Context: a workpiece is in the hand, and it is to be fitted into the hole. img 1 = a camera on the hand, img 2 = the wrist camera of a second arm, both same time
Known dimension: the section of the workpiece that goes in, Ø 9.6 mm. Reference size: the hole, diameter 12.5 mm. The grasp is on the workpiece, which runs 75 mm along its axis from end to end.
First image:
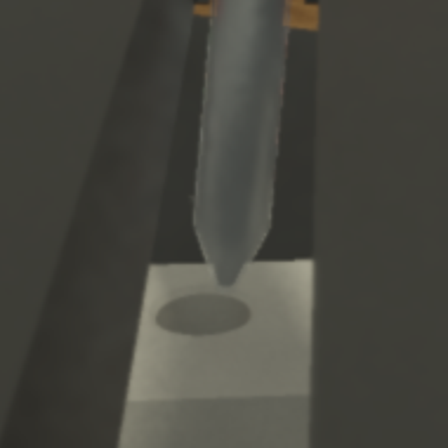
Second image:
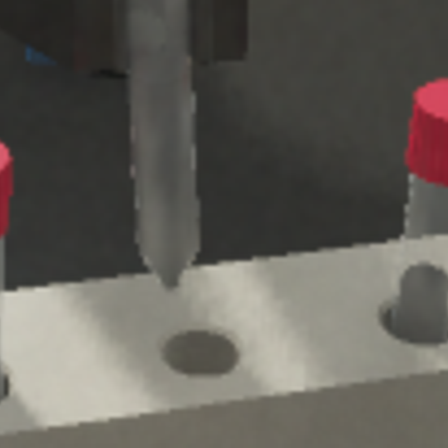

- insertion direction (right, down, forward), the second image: [-0.03, 0.80, 0.60]
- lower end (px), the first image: [225, 289]
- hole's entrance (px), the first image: [203, 308]
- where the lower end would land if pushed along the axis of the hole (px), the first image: [226, 338]
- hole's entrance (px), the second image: [201, 349]
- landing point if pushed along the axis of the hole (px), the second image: [168, 322]
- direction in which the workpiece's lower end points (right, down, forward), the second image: [0.07, 0.78, 0.62]
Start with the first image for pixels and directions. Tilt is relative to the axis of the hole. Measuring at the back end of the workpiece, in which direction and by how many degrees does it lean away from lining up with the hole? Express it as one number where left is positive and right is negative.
-5°
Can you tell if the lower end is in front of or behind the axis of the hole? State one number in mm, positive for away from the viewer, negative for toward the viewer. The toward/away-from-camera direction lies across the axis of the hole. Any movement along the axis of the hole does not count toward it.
-8.2
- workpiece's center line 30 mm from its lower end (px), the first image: [246, 57]
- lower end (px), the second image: [170, 289]
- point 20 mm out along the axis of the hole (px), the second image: [208, 247]
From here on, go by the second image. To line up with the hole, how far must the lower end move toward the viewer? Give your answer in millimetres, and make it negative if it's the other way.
+6.6
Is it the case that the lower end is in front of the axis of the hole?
no
